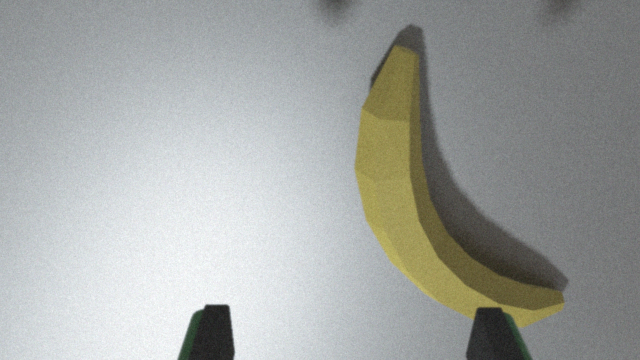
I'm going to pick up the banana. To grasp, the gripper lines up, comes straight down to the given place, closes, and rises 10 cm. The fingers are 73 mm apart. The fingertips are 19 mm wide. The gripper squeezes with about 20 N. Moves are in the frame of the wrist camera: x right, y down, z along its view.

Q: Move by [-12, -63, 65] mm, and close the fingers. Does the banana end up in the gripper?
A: No.

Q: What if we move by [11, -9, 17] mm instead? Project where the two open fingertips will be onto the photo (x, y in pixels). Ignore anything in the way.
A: [275, 287] and [487, 290]

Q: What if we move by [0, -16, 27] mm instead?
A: [246, 260] and [446, 262]

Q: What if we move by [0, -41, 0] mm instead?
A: [233, 197] and [470, 199]

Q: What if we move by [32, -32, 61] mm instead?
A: [330, 211] and [497, 213]

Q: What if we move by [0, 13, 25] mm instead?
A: [246, 343] and [447, 346]

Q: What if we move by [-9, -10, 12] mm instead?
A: [213, 286] and [432, 288]

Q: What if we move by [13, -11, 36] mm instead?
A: [283, 271] and [472, 273]
